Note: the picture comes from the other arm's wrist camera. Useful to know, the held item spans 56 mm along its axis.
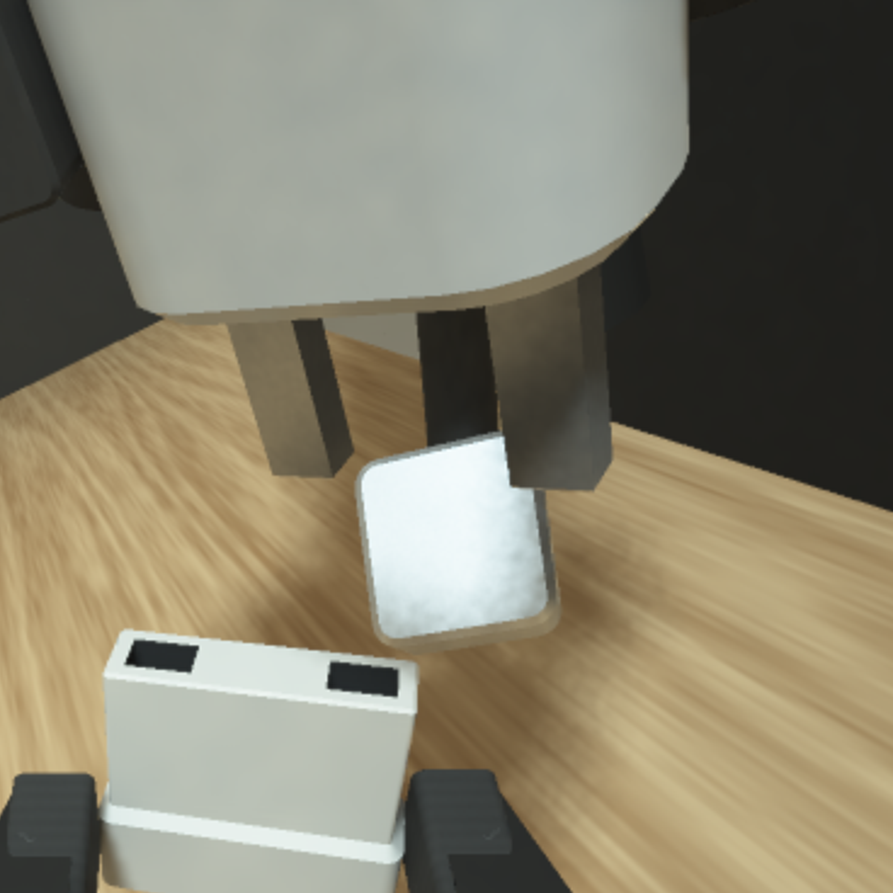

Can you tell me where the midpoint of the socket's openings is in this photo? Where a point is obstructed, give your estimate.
[260, 667]
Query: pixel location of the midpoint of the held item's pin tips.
[428, 473]
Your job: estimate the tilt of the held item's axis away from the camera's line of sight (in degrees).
59 degrees
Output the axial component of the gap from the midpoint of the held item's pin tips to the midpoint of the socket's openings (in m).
0.0281 m
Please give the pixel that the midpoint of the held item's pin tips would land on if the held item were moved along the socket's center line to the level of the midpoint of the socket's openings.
[384, 732]
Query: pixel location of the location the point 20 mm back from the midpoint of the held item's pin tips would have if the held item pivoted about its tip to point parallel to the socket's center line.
[472, 211]
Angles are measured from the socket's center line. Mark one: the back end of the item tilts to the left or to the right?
left
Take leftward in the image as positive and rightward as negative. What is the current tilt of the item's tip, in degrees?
-18°
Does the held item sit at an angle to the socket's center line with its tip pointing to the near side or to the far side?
far side
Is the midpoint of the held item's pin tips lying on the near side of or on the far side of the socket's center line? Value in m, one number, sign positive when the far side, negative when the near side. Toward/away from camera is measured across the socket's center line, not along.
-0.0089
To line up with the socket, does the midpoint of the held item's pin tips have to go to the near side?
no
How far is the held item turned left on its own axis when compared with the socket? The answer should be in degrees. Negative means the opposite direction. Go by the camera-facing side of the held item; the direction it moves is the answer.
24
